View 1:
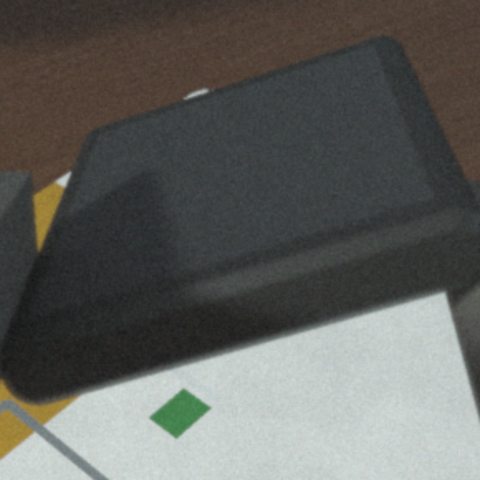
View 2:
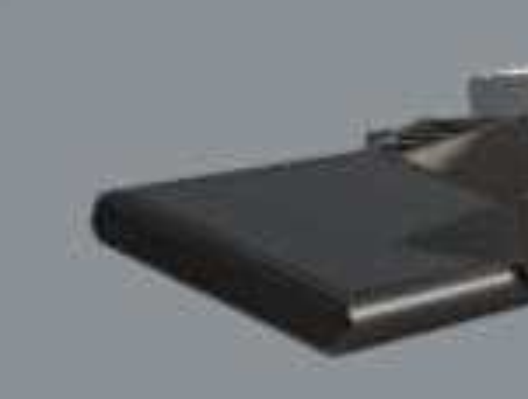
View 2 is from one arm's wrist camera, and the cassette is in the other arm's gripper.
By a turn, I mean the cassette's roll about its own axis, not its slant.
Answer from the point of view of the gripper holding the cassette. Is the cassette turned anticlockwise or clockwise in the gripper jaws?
anticlockwise
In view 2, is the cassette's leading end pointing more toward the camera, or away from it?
toward
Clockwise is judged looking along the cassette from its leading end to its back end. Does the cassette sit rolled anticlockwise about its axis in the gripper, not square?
no
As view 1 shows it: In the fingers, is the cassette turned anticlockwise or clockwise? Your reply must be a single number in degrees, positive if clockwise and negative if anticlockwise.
-20
